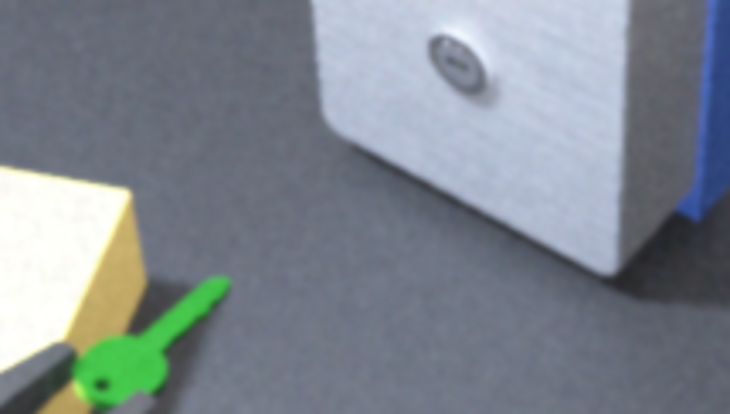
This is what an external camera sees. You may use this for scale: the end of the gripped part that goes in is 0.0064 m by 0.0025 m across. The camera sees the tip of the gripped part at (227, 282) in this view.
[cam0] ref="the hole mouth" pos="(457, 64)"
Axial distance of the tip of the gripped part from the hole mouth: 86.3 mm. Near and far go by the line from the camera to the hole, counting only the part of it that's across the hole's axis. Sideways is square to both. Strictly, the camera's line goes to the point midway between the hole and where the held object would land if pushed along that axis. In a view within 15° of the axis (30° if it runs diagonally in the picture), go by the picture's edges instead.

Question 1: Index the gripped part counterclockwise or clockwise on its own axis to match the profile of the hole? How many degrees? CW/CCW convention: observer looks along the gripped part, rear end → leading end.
Unclear from this view: somewhere between 42° clockwise and 11° counterclockwise. A closer look or another angle would help.
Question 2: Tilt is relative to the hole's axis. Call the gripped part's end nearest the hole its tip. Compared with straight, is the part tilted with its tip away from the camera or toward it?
It's tilted with its tip away from the camera.
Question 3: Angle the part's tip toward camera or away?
toward
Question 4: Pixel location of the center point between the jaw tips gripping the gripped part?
(110, 380)
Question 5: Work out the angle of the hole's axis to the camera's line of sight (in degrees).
56
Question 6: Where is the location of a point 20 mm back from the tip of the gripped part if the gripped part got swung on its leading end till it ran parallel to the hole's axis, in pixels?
(168, 339)
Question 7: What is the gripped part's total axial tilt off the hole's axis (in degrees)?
5
